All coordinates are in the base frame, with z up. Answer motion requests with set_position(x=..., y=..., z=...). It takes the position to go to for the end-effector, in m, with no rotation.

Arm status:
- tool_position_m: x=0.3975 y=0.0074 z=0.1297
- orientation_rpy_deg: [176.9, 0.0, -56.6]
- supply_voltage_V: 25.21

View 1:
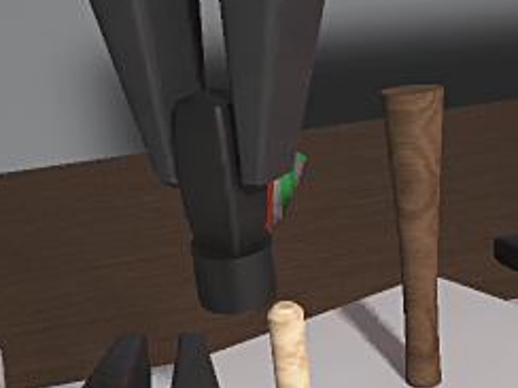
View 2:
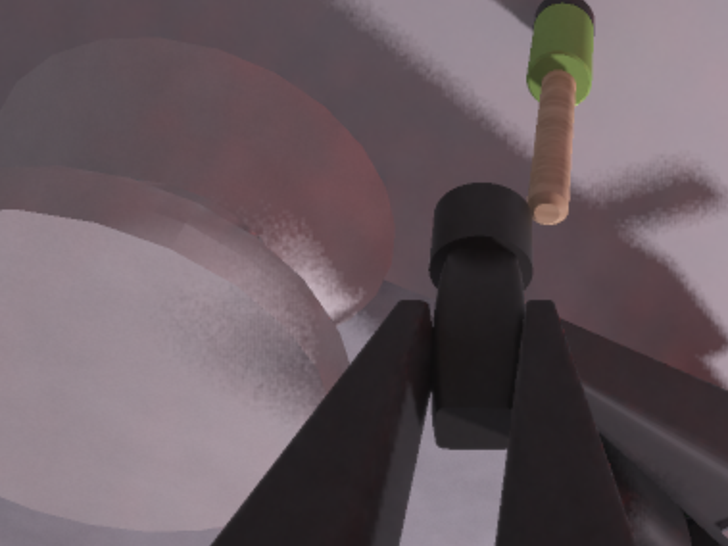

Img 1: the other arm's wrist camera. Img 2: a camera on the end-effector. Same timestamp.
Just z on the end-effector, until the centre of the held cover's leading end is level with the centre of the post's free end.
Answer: set_position(x=0.3975, y=0.0074, z=0.1284)
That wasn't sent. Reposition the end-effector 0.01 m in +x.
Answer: set_position(x=0.4075, y=0.0074, z=0.1297)
